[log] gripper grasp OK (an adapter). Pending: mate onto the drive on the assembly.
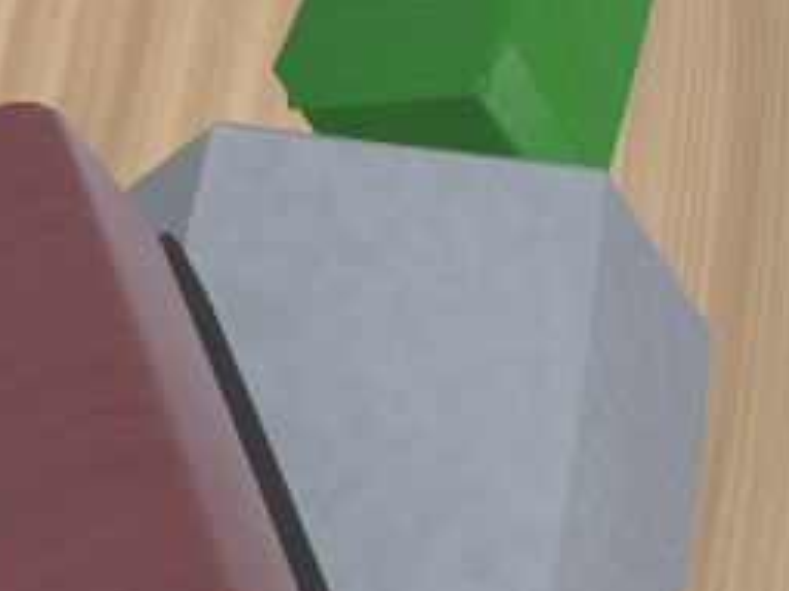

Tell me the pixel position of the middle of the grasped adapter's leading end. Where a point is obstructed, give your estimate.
[382, 287]

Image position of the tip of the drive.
[427, 167]

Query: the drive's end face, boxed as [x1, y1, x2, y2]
[283, 85, 568, 236]

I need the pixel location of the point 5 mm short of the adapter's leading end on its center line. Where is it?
[354, 429]

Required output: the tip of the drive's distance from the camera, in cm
6.0 cm

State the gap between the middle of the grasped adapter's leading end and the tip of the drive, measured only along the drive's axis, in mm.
4.9

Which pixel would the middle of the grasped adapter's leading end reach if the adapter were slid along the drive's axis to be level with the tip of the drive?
[428, 166]

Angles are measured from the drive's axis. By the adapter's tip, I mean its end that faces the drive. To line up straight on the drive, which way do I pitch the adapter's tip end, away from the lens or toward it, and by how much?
Away from the lens, 3.3°

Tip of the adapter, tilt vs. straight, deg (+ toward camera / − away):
3.3°

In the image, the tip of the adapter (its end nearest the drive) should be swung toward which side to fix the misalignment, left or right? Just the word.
right

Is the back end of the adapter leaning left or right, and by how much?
Right, 10.6°

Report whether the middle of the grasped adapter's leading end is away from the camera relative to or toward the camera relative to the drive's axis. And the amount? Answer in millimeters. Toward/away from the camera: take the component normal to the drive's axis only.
0.0 mm

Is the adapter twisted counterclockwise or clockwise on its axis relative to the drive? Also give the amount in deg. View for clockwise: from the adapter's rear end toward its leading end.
1.2° clockwise
